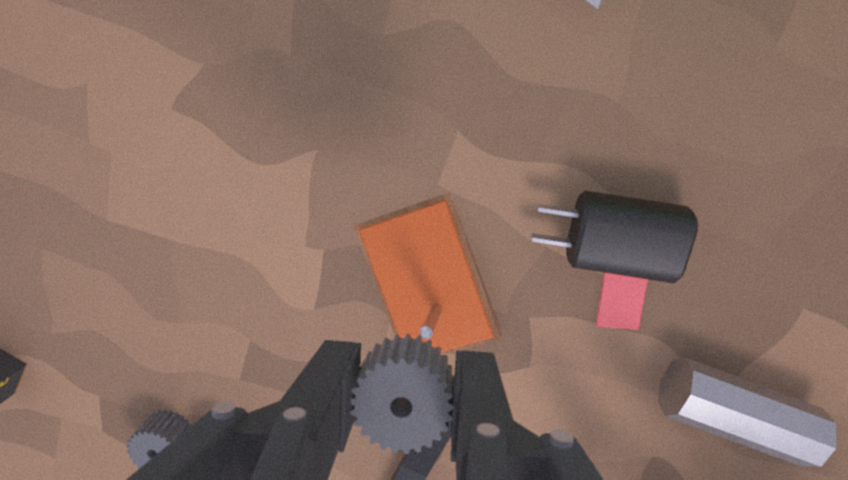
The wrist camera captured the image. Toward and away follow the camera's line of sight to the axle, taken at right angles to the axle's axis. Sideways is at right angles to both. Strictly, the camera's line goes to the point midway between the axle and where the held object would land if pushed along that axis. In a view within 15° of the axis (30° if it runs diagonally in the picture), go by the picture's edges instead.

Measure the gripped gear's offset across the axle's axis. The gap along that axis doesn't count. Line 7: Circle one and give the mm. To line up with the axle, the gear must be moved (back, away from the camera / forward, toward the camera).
Back, away from the camera, 4.3 mm

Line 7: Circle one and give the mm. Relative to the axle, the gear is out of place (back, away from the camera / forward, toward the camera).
Forward, toward the camera, 4.3 mm

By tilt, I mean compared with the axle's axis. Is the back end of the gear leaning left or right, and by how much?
Right, 6°
